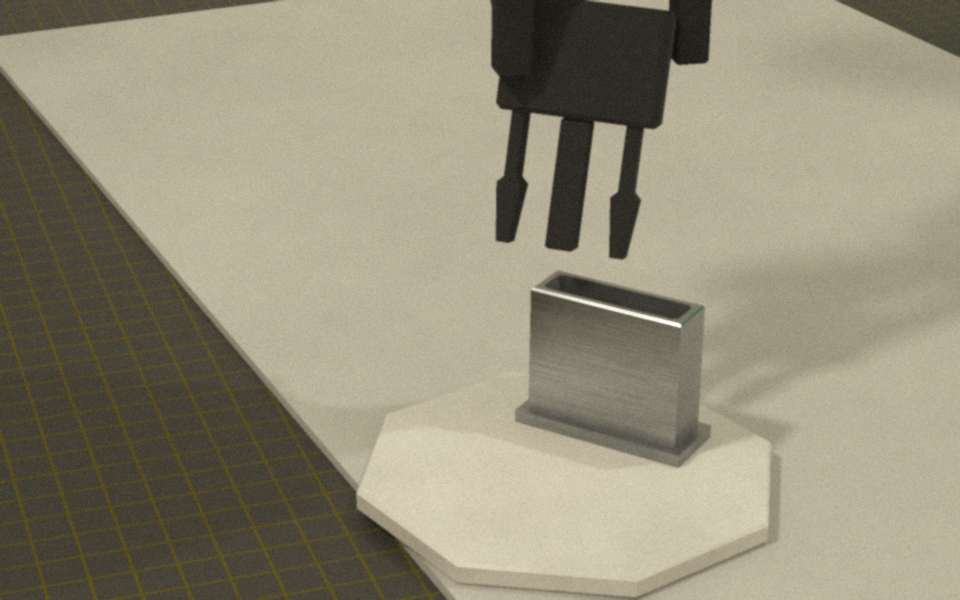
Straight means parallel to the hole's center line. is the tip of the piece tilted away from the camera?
no

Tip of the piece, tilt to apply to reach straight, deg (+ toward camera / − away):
-17°

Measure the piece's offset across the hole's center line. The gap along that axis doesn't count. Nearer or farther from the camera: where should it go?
nearer

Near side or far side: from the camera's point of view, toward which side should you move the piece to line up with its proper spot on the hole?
Near side

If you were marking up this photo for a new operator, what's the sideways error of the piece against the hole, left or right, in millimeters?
Left, 11.4 mm

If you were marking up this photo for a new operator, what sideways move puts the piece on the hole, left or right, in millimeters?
Right, 11.4 mm

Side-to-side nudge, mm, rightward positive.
11.4 mm

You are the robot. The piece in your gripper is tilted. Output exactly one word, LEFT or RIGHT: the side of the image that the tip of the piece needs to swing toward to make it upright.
RIGHT

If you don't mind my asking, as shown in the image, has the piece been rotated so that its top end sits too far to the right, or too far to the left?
Its top end sits 6° too far to the right.
